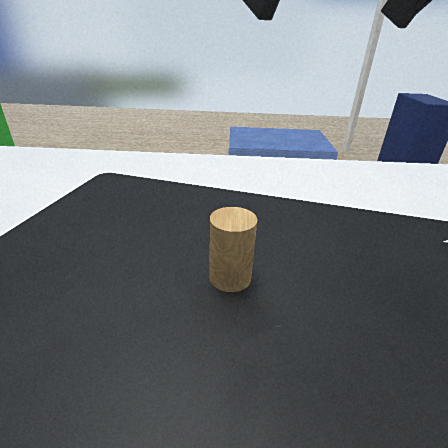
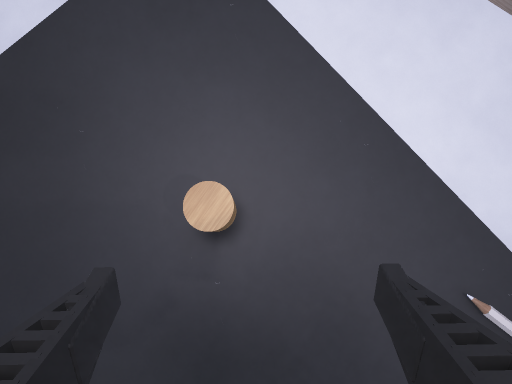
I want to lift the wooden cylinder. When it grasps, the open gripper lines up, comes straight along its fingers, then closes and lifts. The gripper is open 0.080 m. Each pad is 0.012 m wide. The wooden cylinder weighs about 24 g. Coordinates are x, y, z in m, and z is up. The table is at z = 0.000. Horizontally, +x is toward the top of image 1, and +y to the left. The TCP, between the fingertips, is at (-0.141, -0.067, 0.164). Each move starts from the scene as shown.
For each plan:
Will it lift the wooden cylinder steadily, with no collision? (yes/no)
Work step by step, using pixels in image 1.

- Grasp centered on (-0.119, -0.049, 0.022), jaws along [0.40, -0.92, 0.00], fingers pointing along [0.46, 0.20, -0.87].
Open fingertips: (208, 259) and (303, 236)
Their height above the table: 0.022 m
Way in: clear.
The fingers overlap it by 0.034 m from their tips.
Width at the pads: 0.031 m
Once gripped, the pads press on it head-on.
Weight: about 24 g
Center of mass: (231, 249)
The pads can hold that.
Answer: yes

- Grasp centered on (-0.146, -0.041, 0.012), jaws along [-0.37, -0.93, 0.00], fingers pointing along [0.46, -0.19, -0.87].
Open fingertips: (196, 267) and (308, 300)
Their height above the table: 0.012 m
Way in: clear.
The fingers overlap it by 0.016 m from their tips.
They only catch its edge, so the first finger pushes it aside.
Answer: no
